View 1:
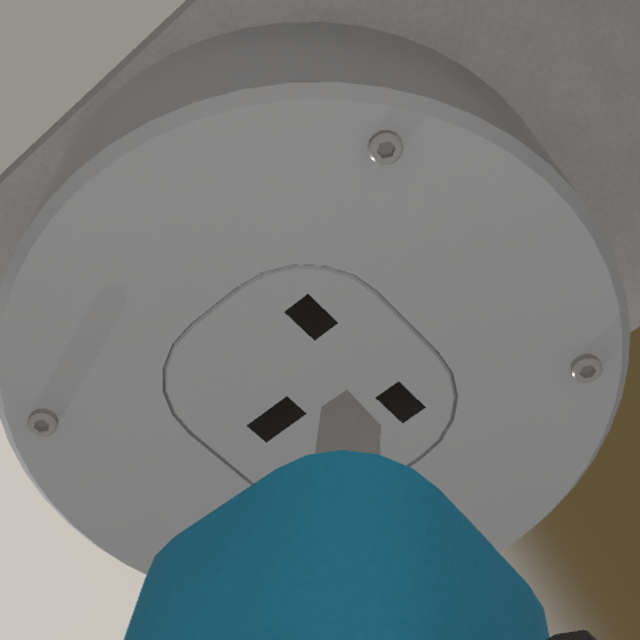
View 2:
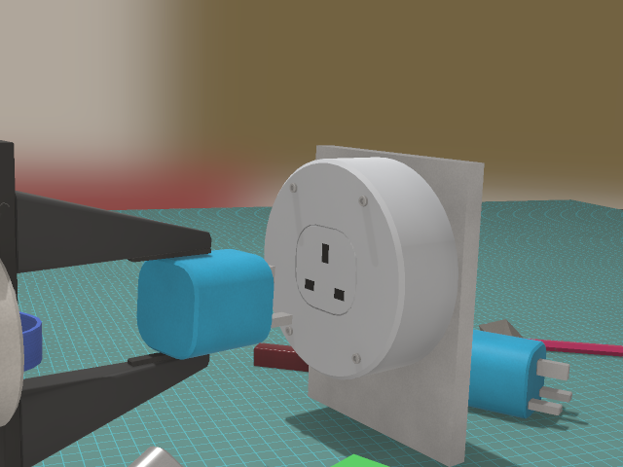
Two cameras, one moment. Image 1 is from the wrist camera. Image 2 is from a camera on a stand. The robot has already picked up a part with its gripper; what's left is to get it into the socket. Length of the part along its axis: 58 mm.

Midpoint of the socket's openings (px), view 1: (311, 394)
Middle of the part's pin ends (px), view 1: (349, 511)
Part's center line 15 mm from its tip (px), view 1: (342, 601)
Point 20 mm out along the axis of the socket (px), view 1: (318, 482)
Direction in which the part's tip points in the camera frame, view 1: [0.12, -0.37, 0.92]
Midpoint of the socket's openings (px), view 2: (324, 269)
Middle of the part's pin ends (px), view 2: (271, 291)
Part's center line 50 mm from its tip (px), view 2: (180, 305)
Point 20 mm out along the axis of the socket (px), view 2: (289, 274)
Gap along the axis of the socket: 3.14 cm
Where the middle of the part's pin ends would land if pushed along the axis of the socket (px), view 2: (327, 283)
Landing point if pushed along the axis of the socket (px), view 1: (331, 365)

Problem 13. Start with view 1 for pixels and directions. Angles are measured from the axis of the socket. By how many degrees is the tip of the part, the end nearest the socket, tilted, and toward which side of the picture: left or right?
7° to the right

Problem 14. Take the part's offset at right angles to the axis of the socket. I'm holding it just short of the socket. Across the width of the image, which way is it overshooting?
To the right.

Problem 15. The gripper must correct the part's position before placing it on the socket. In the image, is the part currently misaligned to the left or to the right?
To the right

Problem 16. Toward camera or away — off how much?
5.3 mm toward the camera.

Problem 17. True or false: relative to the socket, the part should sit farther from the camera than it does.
True

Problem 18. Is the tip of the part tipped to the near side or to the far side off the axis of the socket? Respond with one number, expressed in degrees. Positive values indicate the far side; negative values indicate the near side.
6

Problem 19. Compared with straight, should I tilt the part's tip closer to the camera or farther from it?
Closer to the camera.
